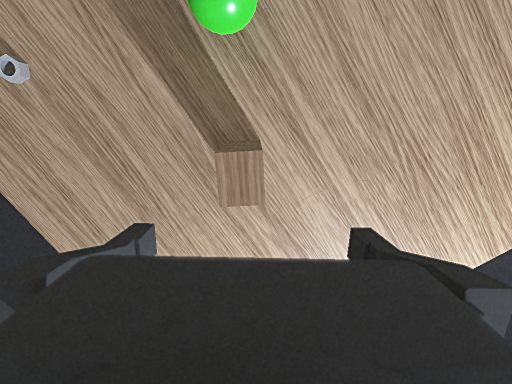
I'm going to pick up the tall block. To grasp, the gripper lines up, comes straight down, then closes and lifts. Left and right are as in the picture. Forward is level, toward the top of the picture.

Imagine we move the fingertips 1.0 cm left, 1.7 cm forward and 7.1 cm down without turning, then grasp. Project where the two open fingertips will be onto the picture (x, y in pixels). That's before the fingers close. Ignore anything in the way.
(176, 175) and (303, 178)

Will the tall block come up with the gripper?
Yes

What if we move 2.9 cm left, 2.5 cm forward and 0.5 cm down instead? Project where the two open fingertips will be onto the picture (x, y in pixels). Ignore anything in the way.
(95, 186) and (291, 190)

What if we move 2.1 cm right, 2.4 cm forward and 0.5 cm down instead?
(198, 189) and (392, 193)

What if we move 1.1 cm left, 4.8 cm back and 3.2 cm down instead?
(164, 282) and (307, 285)

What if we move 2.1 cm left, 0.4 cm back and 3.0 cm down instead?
(140, 223) and (296, 226)

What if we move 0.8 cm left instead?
(140, 238) and (332, 242)

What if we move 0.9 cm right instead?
(174, 238) and (366, 242)

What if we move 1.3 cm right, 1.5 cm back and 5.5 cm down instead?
(205, 224) and (338, 226)

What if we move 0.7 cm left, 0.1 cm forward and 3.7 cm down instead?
(166, 210) and (317, 214)
